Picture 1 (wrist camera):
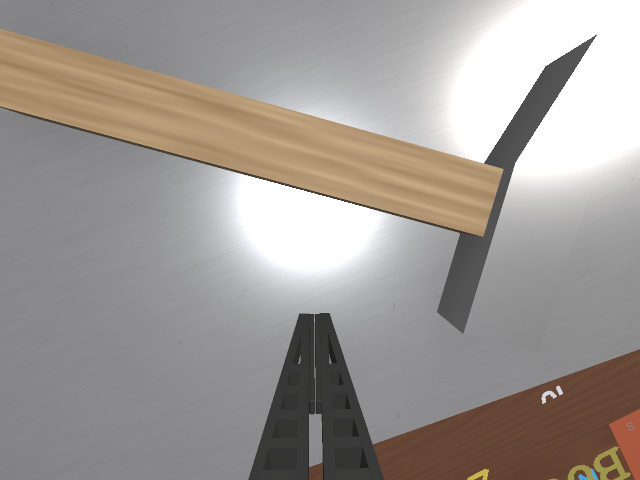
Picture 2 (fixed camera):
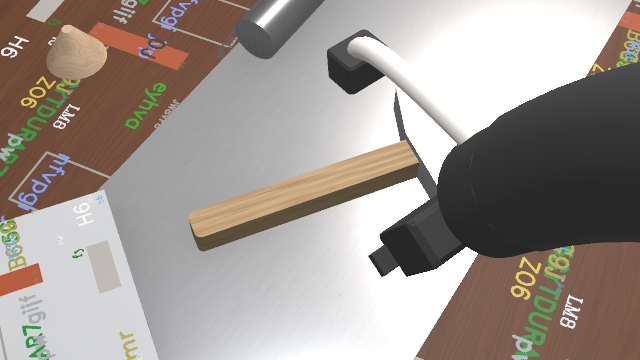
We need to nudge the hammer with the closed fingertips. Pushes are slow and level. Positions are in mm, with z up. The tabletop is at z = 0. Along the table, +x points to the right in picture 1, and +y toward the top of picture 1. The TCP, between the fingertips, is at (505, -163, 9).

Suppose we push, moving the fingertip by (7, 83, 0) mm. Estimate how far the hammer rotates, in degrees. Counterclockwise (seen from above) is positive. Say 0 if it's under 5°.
-29

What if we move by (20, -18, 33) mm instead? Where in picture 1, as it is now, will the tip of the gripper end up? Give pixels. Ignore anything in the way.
(382, 414)

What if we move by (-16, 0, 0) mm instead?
(273, 320)

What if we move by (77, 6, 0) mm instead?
(516, 304)

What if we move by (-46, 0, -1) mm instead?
(191, 319)
